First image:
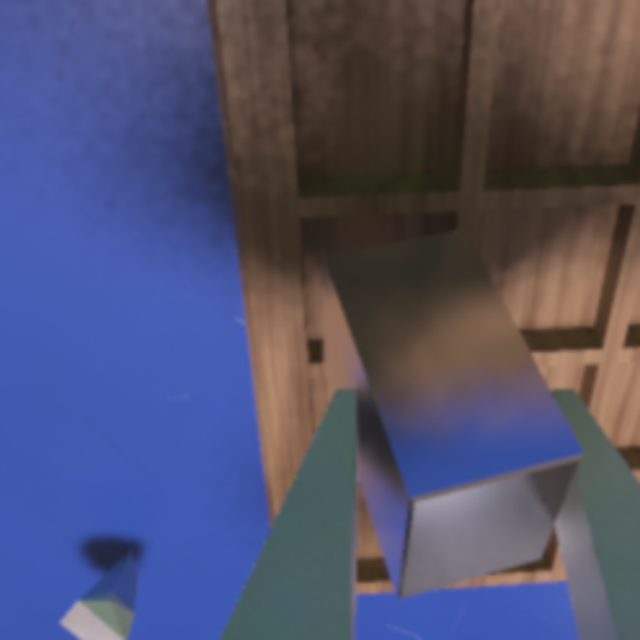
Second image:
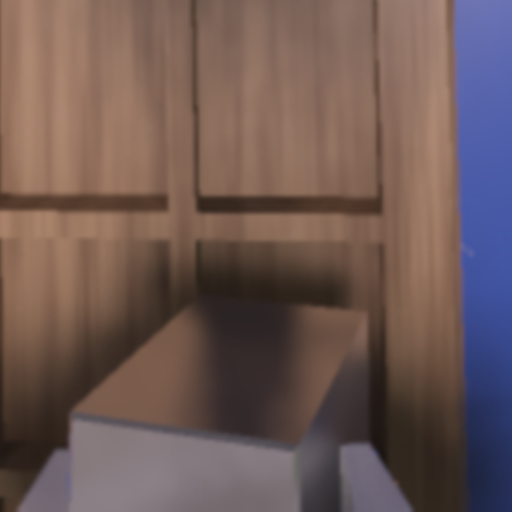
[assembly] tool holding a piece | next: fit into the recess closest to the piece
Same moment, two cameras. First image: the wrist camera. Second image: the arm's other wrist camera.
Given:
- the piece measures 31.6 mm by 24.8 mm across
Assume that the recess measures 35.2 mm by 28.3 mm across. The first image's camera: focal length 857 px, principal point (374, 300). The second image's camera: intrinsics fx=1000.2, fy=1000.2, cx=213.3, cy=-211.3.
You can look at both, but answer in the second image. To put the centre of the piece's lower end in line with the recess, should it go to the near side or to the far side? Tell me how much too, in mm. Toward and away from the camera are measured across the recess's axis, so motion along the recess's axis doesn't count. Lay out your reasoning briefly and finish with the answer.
The second image: leading end at (282, 423), recess at (291, 359)
The first image: leading end at (390, 303), recess at (378, 292)
Let g be the gap along the axis, d the offset away from the second image's camera, and s the offset to the right in the second image
s ≈ -1.2 mm
In the second image it looks 7.9 mm out along the axis: 0.46 g + 0.89 d + 0.01 s = 7.9
In the first image it looks 2.2 mm out along the axis: 0.62 g - 0.77 d - 0.1 s = 2.2
Solving: g = 8.8 mm, d = 4.4 mm
Answer: near side, 4.4 mm
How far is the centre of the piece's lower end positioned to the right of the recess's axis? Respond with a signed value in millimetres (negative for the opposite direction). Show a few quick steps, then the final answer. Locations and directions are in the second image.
Leading end at (282, 423), recess at (291, 359)
Gap along the axis ≈ 8.8 mm
Pushed straight in, it lands at (283, 388)
Its miss has a component of 8.0 px left
Scale that way ≈ 6.67 px/mm
Offset = 8.0 / 6.67 = 1.2 mm
Answer: -1.2
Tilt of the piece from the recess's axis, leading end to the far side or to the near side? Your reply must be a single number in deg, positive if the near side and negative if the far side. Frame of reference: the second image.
-10
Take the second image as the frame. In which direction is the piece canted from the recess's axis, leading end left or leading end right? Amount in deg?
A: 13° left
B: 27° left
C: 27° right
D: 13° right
D
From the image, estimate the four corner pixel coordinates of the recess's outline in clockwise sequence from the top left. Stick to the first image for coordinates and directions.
(299, 217), (458, 211), (447, 357), (308, 364)
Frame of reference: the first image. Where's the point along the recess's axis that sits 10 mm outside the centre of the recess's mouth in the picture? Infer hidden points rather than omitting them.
(383, 326)
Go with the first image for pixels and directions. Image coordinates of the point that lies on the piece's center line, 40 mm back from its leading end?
(470, 498)
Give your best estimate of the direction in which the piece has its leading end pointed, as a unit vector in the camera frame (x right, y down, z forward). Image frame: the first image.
[-0.29, -0.72, 0.63]
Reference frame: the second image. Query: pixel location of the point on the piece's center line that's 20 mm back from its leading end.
(245, 487)
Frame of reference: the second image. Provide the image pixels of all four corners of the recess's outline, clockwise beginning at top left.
(195, 239), (383, 242), (389, 482), (199, 476)
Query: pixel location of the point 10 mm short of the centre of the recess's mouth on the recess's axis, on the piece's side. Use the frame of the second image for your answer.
(291, 397)
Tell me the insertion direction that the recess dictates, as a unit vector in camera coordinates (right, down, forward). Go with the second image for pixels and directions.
[0.08, 0.04, 1.00]
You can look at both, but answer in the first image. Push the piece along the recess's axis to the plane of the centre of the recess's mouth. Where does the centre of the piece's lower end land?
(385, 274)
